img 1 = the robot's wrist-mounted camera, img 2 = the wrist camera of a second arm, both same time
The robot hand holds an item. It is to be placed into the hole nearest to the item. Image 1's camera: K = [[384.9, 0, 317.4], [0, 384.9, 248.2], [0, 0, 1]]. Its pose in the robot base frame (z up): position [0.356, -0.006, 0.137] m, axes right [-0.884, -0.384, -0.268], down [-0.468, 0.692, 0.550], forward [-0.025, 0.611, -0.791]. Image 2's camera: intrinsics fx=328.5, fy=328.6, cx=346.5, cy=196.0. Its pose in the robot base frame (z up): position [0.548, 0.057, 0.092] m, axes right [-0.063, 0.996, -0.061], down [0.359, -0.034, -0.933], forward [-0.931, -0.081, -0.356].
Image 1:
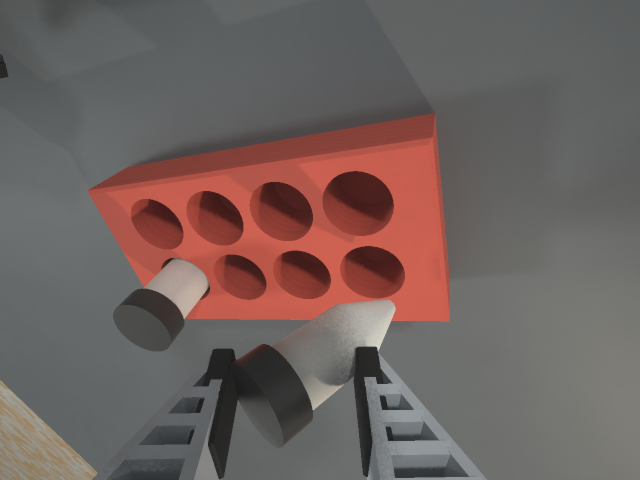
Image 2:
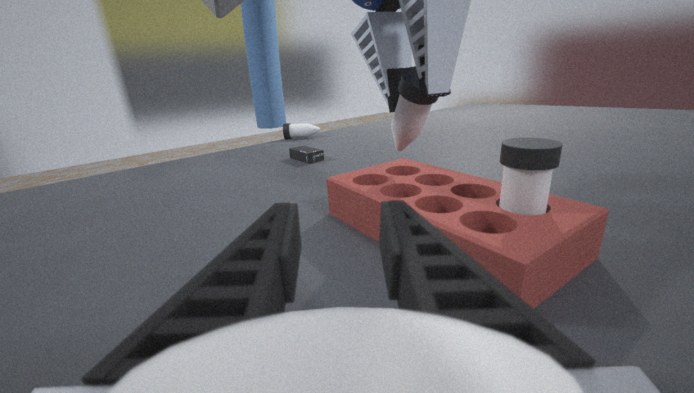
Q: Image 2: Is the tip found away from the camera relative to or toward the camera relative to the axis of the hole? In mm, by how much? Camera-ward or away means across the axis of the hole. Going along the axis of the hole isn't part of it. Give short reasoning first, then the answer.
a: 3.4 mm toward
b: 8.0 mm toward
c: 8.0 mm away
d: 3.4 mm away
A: Image 2: tip at (399, 148), hole at (402, 170)
Image 1: tip at (389, 305), hole at (371, 273)
Let g be the gap along the axis, d the offset away from image 2's camera, and s the offset to the right in image 2
s ≈ -2.3 mm
In image 2 it looks 15.0 mm out along the axis: 0.96 g + 0.29 d = 15.0
In image 1 it looks 8.3 mm across the axis (right is positive): 0.93 d - 0.37 s = 8.3
Solving: g = 13.2 mm, d = 8.0 mm
Answer: c

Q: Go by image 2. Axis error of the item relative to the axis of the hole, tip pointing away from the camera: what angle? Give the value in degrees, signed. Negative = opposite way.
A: 29

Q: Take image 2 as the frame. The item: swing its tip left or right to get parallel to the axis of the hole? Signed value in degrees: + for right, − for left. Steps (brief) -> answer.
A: Tip at (399, 148)
30 mm back along its center line: (411, 113)
If it were straight, that would be at (399, 103)
The difference has a component of 12.0 px right
At about 1.59 px/mm, that's 12.0 / 1.59 = 7.5 mm
Its rear end leans asin(7.5 / 30) = 14° that way, so its tip points left
Answer: 14

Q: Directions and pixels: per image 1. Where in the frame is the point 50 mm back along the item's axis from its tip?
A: (267, 395)

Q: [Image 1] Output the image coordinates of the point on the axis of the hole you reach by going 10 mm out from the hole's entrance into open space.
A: (367, 291)

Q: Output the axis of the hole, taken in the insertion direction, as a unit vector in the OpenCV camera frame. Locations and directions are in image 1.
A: [0.27, -0.55, 0.79]

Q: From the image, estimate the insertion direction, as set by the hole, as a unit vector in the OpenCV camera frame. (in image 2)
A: [0.06, 0.93, 0.36]

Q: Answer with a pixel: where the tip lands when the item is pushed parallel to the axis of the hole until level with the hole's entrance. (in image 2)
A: (399, 167)

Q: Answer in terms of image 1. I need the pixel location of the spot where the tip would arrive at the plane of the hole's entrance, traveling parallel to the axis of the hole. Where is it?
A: (394, 281)

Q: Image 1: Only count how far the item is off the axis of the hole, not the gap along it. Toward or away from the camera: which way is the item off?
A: Away from the camera

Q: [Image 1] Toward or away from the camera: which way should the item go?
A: Toward the camera
